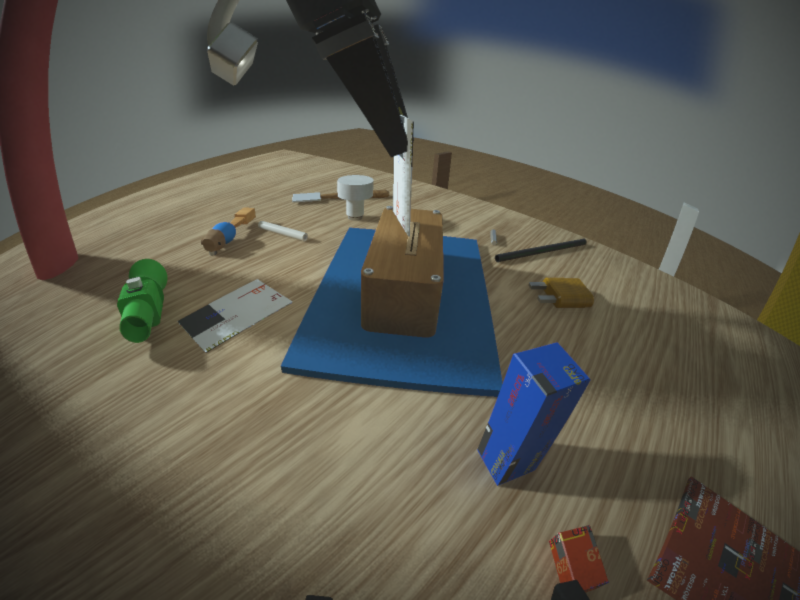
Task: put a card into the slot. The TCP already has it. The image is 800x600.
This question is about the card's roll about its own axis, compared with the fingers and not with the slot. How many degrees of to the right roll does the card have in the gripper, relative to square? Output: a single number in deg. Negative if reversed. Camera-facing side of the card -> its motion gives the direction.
18

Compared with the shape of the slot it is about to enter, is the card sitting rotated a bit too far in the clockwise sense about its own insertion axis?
No

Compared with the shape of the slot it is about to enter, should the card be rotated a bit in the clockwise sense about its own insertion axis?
Yes

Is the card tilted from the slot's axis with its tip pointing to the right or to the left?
Right

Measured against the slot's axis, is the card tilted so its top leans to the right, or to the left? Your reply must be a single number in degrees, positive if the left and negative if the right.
2

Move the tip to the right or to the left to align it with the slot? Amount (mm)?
Right, 11 mm

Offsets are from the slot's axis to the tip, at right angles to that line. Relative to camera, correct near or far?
Near

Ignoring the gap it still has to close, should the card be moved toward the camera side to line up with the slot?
Yes

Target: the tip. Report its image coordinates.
(400, 223)

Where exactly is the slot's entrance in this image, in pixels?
(413, 236)

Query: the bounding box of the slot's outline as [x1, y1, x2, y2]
[410, 223, 415, 251]

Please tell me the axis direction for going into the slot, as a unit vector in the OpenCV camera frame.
[-0.06, 0.81, 0.59]

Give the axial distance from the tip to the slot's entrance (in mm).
8 mm

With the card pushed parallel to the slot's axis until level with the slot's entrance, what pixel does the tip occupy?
(400, 231)

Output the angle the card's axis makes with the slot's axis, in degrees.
2°
